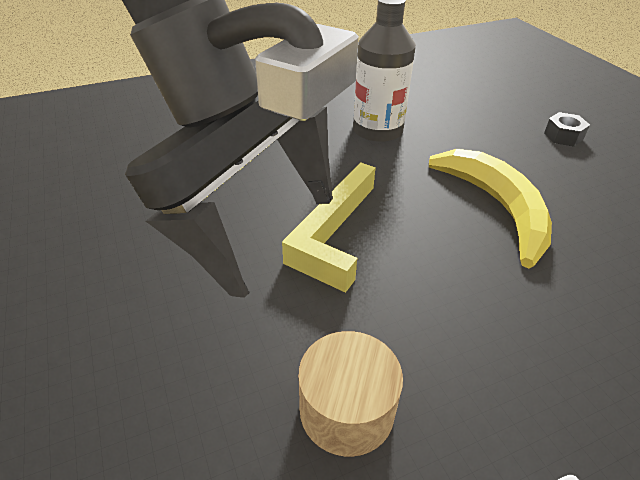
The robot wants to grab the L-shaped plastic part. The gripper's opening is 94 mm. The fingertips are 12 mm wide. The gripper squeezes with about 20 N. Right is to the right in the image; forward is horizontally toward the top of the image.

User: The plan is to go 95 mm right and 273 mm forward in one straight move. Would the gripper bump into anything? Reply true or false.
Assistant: true
